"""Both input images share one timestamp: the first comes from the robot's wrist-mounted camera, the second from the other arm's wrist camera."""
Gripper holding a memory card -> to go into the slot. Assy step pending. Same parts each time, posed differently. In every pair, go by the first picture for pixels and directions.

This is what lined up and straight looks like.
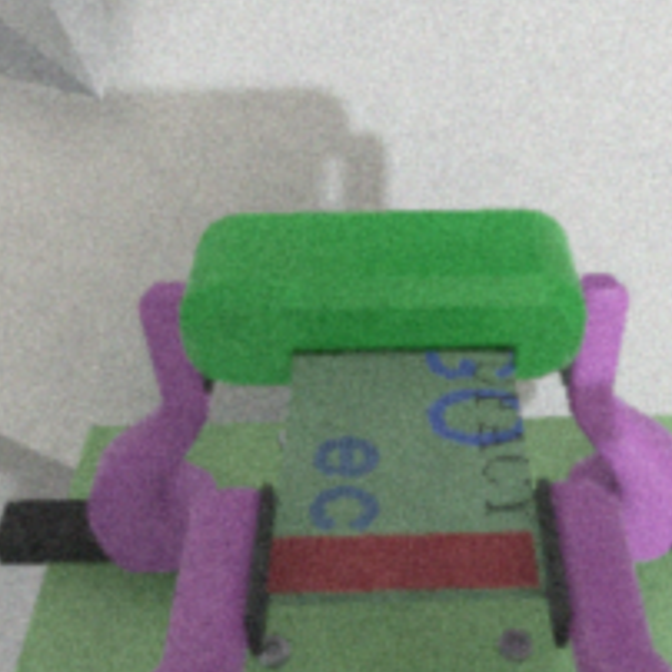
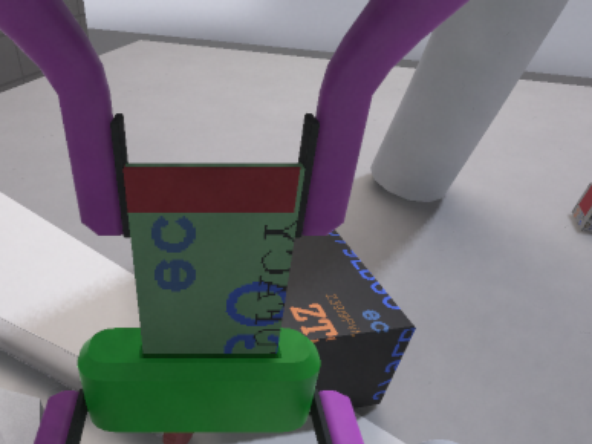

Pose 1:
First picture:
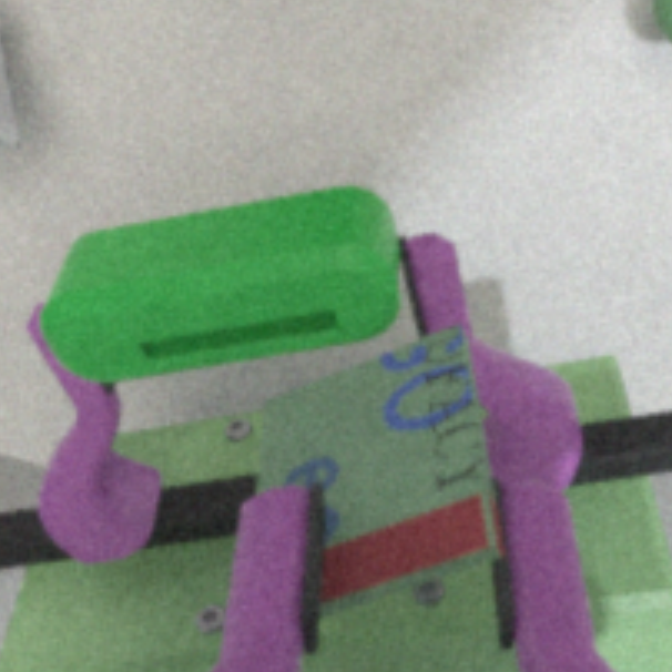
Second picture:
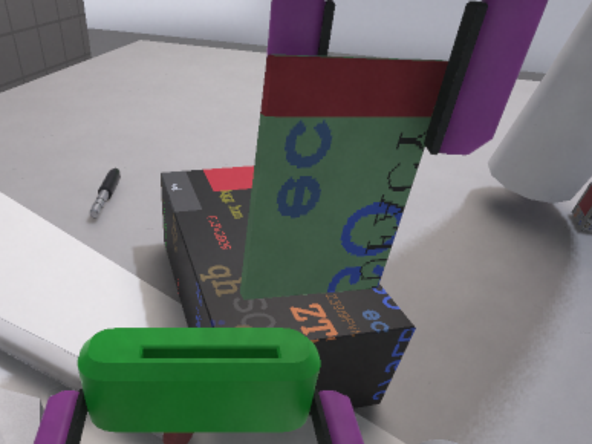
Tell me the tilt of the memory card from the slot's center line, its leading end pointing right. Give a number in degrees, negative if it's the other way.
-1
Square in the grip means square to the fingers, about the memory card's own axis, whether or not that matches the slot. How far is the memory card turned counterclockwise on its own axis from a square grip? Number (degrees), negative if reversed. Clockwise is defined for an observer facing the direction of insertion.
24
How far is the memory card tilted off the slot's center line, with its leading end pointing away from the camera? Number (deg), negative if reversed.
3
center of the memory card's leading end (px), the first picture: [364, 368]

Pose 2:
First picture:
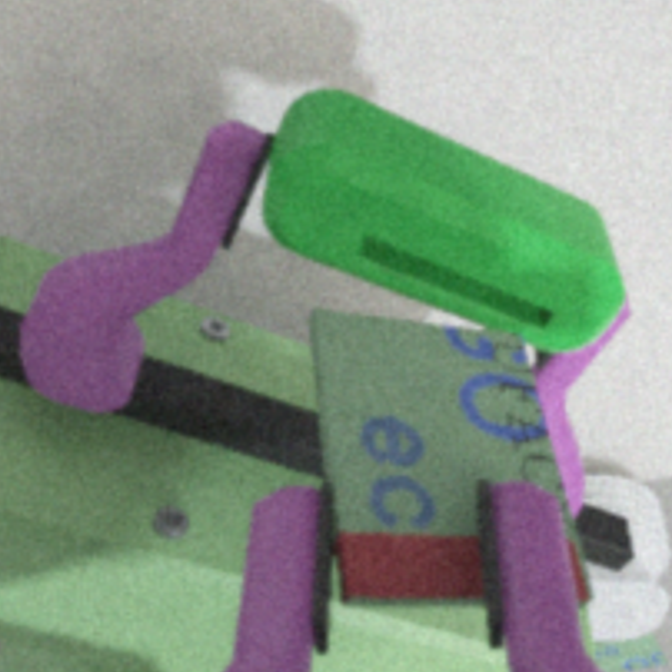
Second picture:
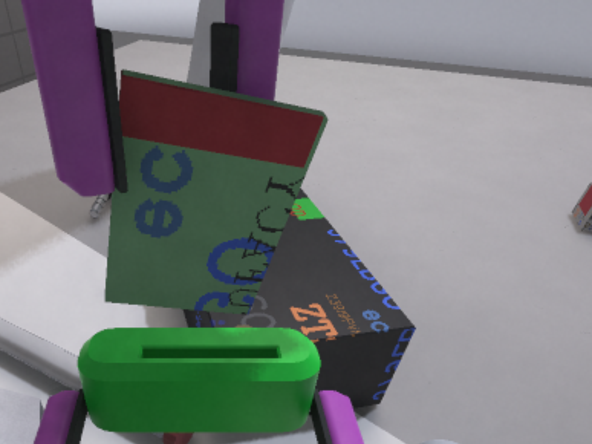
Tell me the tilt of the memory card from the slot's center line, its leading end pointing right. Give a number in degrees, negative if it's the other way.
-7
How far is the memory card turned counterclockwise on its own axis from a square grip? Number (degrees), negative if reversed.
-21
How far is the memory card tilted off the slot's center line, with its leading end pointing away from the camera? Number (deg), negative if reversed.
-13
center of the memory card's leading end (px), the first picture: [418, 326]

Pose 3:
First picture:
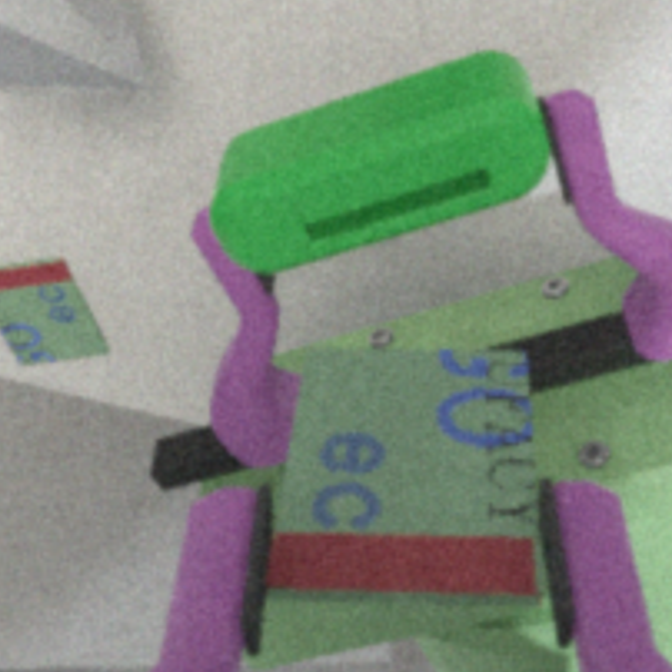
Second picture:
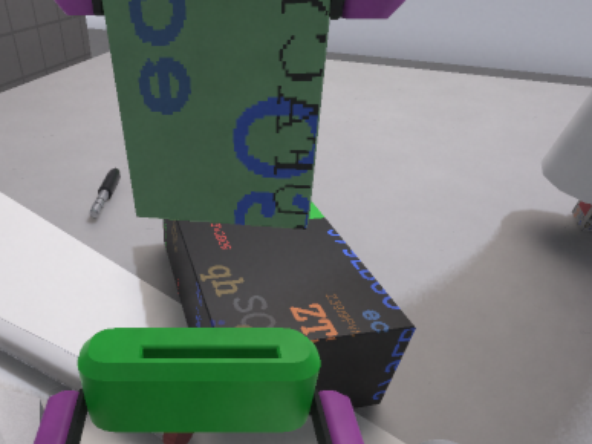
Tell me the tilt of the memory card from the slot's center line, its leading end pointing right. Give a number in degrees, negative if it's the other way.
4
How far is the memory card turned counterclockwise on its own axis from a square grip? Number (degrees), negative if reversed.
0
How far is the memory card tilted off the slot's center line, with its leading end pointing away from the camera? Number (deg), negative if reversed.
-1
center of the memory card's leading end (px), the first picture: [416, 355]

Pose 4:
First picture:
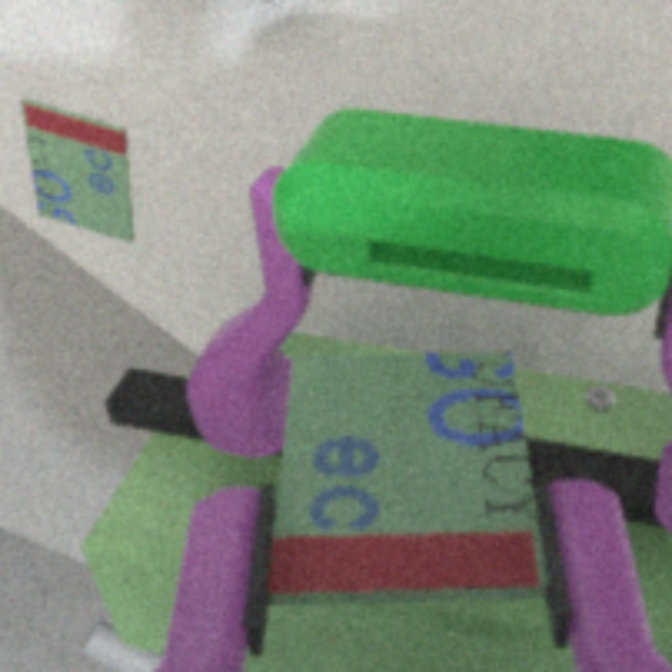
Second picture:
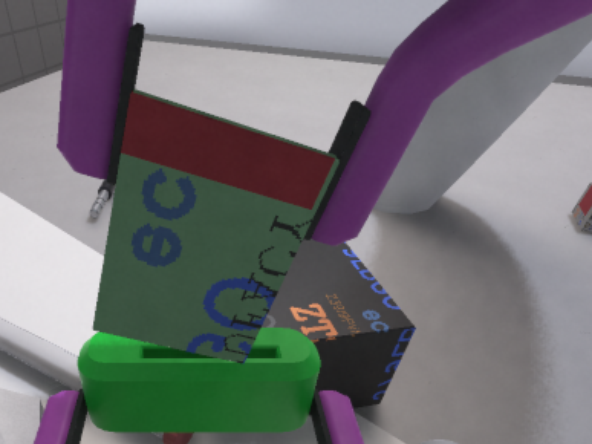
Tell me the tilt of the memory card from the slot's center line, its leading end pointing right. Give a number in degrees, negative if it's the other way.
-15
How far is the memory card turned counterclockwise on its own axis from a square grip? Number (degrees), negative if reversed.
0
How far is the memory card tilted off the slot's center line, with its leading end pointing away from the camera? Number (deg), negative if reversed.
5
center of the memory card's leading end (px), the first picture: [402, 360]
